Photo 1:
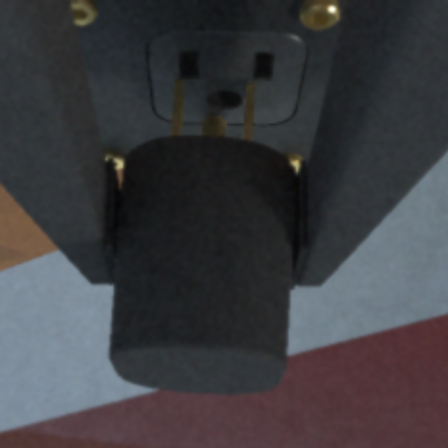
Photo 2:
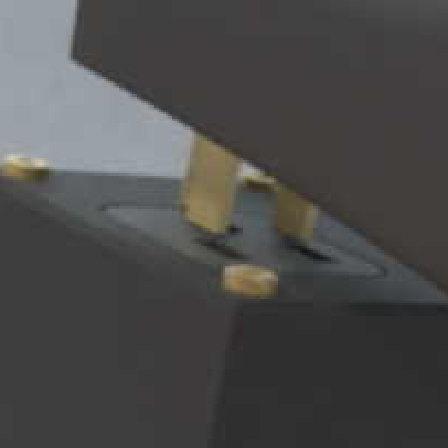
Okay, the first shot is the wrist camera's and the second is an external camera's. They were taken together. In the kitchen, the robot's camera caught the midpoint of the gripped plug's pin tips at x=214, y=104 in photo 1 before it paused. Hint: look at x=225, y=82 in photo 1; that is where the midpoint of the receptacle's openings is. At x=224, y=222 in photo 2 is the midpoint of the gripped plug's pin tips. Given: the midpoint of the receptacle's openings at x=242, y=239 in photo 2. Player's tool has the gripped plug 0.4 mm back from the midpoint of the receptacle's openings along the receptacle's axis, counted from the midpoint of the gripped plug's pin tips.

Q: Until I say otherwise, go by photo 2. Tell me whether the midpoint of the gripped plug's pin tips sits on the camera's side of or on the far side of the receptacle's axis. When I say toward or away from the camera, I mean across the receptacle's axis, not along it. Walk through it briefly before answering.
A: Photo 2: tip at x=224, y=222, receptacle at x=242, y=239
Photo 1: tip at x=214, y=104, receptacle at x=225, y=82
Let g be the gap along the axis, d the offset away from photo 2's camera, and s the offset to the right in photo 2
s ≈ -2.5 mm
In photo 2 it looks 1.6 mm out along the axis: 0.98 g + 0.2 d = 1.6
In photo 1 it looks -1.9 mm across the axis (right is positive): -0.61 d - 0.79 s = -1.9
Solving: g = 0.3 mm, d = 6.4 mm
Answer: Far side

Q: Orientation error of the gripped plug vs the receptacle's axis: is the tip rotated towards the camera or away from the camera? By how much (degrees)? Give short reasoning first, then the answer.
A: If it were straight, the gripped plug would be seen about 79° from end-on
It's seen about 81° from end-on
Its tail end leans 81 - 79 = 2° away from the camera, so its tip points towards the camera
Answer: 2 degrees towards

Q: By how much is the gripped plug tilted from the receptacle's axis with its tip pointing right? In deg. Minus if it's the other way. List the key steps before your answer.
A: Tip at x=224, y=222
10 mm back along its center line: x=241, y=141
If it were straight, that would be at x=239, y=141
The difference has a component of 2.0 px right
At about 8.33 px/mm, that's 2.0 / 8.33 = 0.2 mm
Its tail end leans asin(0.2 / 10) = 1° that way, so its tip points left
Answer: -1
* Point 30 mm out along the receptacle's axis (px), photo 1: x=222, y=245
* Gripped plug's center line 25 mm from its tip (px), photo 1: x=206, y=234
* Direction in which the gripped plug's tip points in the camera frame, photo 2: [-0.20, 0.93, 0.31]
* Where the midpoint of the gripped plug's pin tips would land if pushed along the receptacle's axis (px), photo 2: x=223, y=225
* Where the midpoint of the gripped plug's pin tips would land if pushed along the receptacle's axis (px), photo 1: x=214, y=102

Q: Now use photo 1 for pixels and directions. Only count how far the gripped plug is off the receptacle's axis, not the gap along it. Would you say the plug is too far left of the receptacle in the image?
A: Yes
